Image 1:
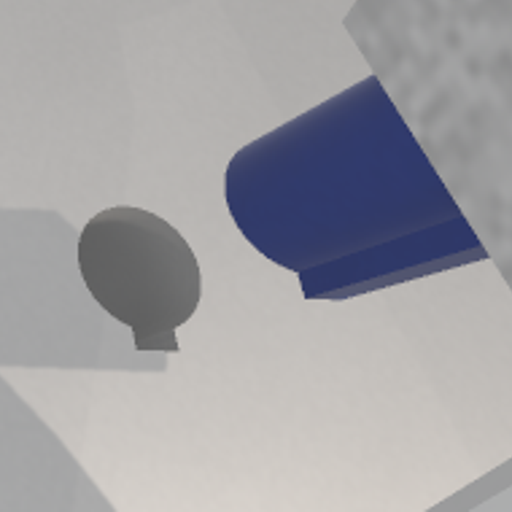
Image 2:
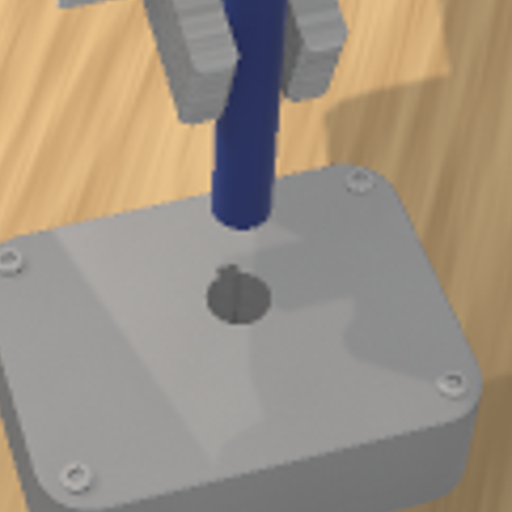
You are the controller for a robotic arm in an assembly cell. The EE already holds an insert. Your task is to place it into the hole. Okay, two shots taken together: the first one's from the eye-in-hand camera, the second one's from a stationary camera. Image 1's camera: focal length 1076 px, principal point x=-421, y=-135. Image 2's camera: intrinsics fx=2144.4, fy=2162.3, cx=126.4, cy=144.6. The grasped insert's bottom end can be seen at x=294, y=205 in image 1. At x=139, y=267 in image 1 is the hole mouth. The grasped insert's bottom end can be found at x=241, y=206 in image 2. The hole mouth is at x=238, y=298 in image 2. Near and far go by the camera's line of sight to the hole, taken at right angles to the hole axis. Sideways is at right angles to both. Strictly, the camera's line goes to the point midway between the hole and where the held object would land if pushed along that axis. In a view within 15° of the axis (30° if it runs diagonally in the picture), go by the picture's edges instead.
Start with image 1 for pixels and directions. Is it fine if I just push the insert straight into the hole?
Yes. It's lined up and straight, so guide it straight in.
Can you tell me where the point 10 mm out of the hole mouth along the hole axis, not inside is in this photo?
x=197, y=241
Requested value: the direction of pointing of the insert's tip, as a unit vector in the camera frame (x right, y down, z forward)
[0.00, 0.52, 0.85]
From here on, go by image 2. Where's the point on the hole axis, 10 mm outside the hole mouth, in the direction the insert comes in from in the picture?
x=241, y=258
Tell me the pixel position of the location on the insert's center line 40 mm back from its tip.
x=253, y=16
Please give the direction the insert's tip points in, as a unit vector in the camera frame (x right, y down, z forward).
[0.00, 0.65, 0.76]
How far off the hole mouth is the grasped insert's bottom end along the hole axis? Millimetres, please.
22.5 mm
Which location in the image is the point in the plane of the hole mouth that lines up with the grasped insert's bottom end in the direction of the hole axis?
x=236, y=297
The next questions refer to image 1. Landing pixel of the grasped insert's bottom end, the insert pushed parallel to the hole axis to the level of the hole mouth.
x=144, y=270
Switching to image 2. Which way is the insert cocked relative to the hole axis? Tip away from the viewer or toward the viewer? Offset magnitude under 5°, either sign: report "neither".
neither
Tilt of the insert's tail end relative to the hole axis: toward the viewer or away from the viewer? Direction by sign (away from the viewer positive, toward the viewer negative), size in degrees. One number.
0.0
